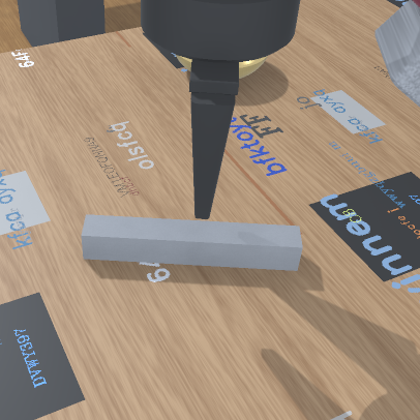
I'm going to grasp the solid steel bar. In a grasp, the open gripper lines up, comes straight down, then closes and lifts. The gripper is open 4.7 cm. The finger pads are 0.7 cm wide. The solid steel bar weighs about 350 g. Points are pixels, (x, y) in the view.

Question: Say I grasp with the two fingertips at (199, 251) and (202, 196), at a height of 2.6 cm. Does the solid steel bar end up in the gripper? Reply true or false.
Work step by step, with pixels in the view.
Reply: Way in: clear.
Between the pads: nothing. They close 0.7 cm short of it.
Answer: false
